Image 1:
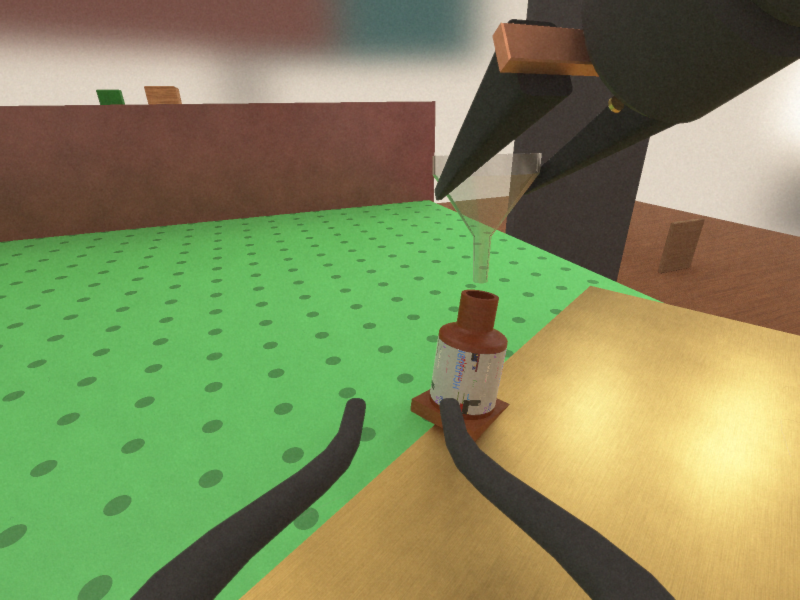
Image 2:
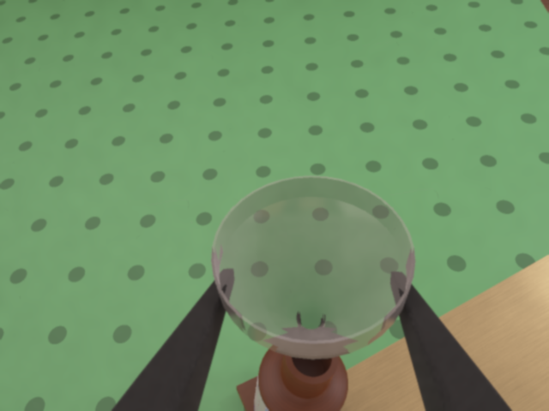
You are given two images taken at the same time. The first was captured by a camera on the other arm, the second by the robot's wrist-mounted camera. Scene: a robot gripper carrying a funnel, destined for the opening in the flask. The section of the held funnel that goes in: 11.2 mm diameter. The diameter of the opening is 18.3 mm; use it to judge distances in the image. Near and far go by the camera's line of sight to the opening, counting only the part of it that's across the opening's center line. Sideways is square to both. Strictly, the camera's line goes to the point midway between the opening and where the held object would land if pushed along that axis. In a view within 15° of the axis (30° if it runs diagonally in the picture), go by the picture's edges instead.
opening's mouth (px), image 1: (480, 294)
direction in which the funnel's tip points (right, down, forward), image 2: [0.06, 0.66, 0.75]
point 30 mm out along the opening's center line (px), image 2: (322, 327)
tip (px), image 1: (480, 281)
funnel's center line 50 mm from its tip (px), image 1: (483, 199)
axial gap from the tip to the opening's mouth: 9.0 mm
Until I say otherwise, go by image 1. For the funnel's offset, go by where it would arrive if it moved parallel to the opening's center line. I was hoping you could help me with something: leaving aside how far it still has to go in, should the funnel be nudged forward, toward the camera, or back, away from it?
back
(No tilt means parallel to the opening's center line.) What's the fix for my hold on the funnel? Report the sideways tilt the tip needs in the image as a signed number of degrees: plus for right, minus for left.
-7°
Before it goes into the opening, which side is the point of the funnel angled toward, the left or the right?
It's angled toward the right.
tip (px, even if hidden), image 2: (310, 347)
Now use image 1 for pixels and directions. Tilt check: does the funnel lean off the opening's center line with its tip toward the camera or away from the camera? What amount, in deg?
away, 4 degrees
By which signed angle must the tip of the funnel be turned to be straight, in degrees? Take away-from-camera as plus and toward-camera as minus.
-4°
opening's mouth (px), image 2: (311, 356)
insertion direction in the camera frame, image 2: [-0.08, 0.65, 0.76]
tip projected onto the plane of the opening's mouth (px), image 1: (477, 294)
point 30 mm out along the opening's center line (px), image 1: (488, 248)
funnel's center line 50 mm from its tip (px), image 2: (311, 289)
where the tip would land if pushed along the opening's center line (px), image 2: (307, 355)
